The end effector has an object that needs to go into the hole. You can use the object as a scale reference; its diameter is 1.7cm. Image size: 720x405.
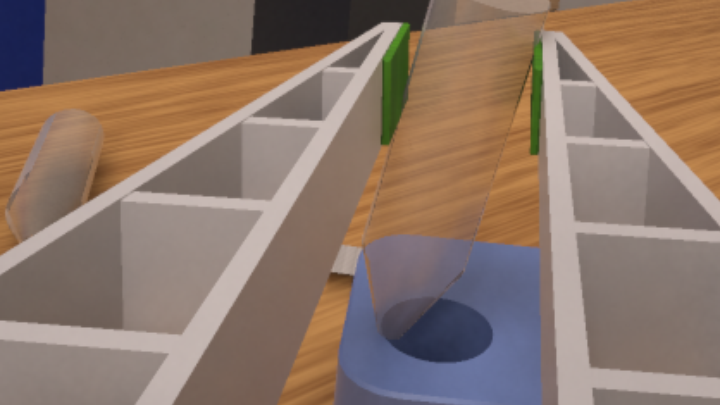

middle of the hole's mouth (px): (437,328)
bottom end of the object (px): (389,330)
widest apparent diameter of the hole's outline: 112 px
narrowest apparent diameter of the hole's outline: 64 px
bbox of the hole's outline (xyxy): [380, 297, 492, 362]
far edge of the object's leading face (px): (391,322)
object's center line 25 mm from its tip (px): (430,198)
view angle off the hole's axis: 58°
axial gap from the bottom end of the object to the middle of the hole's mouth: 0.6 mm
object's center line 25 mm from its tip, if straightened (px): (405,186)
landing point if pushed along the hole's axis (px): (389,333)
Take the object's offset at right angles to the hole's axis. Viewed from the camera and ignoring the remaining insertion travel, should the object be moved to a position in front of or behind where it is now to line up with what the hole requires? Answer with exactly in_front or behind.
behind
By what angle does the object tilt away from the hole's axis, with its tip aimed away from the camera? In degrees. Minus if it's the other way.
+5
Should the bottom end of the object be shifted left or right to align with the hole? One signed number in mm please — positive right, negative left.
+7.6
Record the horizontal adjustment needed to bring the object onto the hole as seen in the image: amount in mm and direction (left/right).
7.6 mm right
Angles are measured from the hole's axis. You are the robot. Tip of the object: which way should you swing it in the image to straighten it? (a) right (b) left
a
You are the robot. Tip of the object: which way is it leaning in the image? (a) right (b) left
b
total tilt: 11°
